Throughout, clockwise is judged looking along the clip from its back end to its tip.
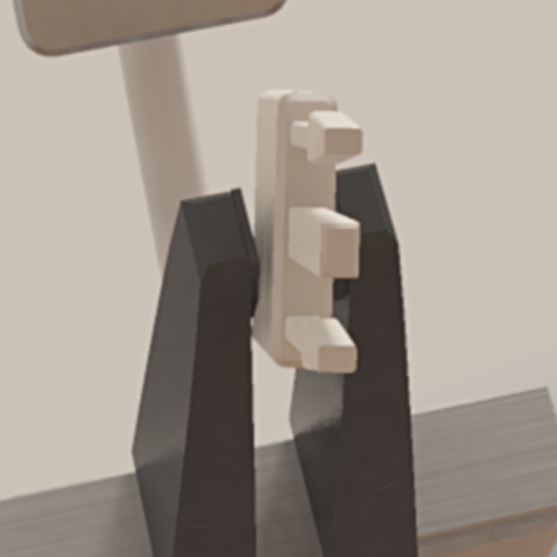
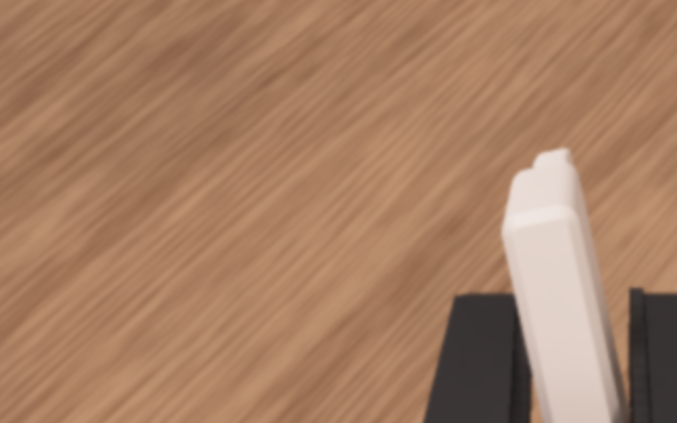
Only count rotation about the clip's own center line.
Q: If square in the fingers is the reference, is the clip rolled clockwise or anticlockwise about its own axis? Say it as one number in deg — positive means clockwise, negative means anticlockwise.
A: -12
